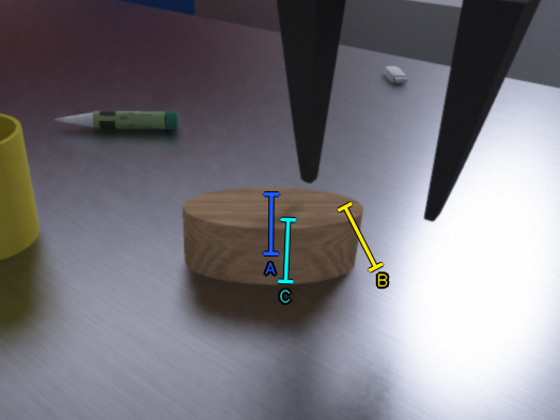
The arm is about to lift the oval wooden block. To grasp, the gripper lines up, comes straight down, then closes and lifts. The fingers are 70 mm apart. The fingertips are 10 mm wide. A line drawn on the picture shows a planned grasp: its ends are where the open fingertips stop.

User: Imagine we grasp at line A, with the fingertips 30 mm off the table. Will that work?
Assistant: Yes
